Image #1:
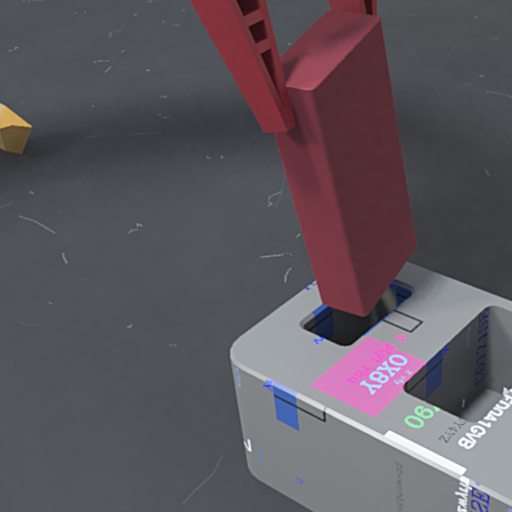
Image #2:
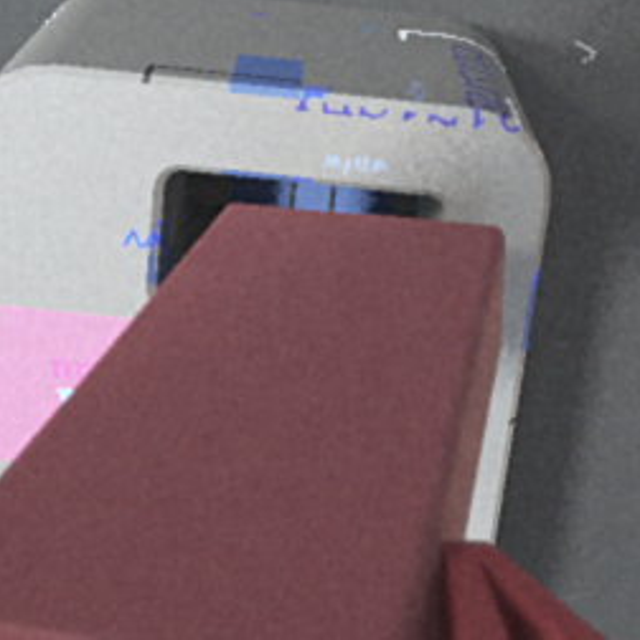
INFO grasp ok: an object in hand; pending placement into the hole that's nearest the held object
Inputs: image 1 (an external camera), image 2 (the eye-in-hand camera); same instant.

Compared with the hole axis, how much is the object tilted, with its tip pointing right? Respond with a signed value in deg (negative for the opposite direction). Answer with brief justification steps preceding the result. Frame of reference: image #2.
Tip at (360, 278)
50 mm back along its center line: (266, 476)
If it were straight, that would be at (369, 501)
The difference has a component of 103.4 px left
At about 10.17 px/mm, that's 103.4 / 10.17 = 10.2 mm
Its rear end leans asin(10.2 / 50) = 12° that way, so its tip points right
Answer: 12
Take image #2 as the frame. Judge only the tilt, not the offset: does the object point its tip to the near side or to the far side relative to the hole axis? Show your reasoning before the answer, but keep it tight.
If it were straight, the object would be seen about 26° from end-on
It's seen about 25° from end-on
Its rear end leans 26 - 25 = 1° to the near side, so its tip points to the far side
Answer: Far side
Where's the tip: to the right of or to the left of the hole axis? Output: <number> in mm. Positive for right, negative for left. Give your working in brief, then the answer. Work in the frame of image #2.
Tip at (360, 278), hole at (298, 253)
Gap along the axis ≈ 8.5 mm
Pushed straight in, it lands at (359, 252)
Its miss has a component of 60.9 px right
Scale that way ≈ 7.03 px/mm
Offset = 60.9 / 7.03 = 8.7 mm
Answer: 8.7
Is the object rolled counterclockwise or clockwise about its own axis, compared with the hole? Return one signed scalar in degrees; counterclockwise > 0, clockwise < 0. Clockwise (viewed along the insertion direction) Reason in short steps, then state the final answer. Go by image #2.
Across its tip, its midline runs from (225, 265) to (503, 292)
Matched to the hole, that would run from (225, 252) to (502, 306)
So it's rolled about 6° counterclockwise
Answer: 6
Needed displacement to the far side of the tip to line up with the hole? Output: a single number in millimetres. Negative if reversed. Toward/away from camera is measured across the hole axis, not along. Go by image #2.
0.2
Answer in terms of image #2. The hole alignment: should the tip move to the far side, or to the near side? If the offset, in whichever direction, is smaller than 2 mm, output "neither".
neither
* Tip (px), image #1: (370, 274)
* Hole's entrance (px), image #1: (358, 306)
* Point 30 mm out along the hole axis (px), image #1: (355, 233)
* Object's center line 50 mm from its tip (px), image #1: (344, 158)
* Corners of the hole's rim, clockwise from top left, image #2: (163, 170), (449, 200), (430, 333), (153, 304)
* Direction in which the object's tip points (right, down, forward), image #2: [0.23, -0.21, 0.95]
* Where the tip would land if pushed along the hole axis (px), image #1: (370, 294)
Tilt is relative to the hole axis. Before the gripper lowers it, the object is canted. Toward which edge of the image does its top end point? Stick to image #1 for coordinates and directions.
Left
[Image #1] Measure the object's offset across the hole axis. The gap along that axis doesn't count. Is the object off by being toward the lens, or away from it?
Away from the lens, 7.4 mm.
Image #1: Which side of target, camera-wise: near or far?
Far.
